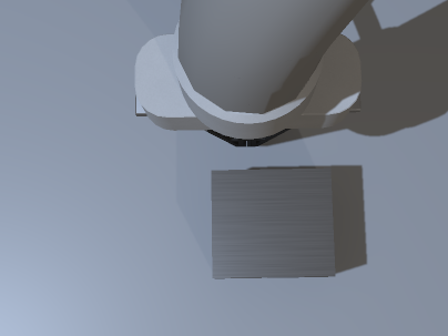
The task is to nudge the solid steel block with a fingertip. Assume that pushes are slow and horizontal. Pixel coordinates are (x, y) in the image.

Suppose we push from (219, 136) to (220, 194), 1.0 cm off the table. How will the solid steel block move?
It slides, and turns counterclockwise by about 10° (seen from above).
